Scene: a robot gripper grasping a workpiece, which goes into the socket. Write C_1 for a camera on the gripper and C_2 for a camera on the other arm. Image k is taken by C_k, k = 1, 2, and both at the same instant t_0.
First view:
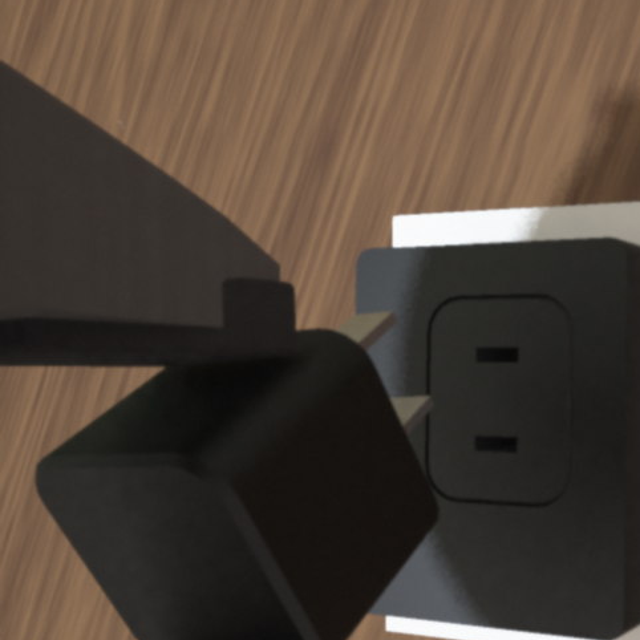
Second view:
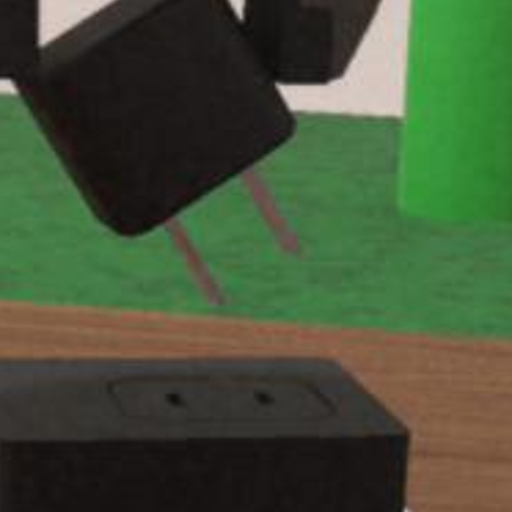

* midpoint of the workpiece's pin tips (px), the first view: x=395, y=359
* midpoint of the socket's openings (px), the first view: x=496, y=399
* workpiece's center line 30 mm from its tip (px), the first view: x=243, y=509
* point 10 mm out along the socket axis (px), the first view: x=456, y=401
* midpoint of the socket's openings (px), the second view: x=219, y=398
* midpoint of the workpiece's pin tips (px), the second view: x=255, y=276
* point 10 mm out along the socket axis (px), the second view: x=222, y=327
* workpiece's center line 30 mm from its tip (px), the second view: x=144, y=87
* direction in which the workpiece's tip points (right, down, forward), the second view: [0.48, 0.77, 0.42]
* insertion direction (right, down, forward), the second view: [-0.05, 0.94, 0.35]
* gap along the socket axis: 16 mm
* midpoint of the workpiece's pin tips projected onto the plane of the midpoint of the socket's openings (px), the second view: x=250, y=389
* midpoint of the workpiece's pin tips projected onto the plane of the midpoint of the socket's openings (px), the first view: x=465, y=360
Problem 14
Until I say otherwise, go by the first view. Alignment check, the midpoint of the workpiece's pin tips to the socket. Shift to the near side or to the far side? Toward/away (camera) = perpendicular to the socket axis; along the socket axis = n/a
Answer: near side
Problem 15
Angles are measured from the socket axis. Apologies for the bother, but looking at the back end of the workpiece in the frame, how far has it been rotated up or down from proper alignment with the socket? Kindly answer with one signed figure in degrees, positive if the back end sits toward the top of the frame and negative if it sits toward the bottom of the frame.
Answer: -33°
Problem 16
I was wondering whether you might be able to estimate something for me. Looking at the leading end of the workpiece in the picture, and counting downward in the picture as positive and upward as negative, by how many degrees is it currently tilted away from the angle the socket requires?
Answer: -33°
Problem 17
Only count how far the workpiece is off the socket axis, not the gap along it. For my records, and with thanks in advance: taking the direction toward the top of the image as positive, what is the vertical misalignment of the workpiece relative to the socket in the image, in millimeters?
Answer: +6 mm
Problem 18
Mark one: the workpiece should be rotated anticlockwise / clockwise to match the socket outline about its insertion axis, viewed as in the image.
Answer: clockwise
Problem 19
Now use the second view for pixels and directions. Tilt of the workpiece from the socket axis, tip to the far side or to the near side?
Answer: far side
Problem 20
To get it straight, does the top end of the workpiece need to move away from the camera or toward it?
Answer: Away
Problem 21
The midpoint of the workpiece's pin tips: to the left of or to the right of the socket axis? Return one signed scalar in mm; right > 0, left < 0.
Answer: 4
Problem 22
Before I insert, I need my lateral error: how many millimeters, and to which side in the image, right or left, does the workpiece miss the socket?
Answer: 4 mm, right
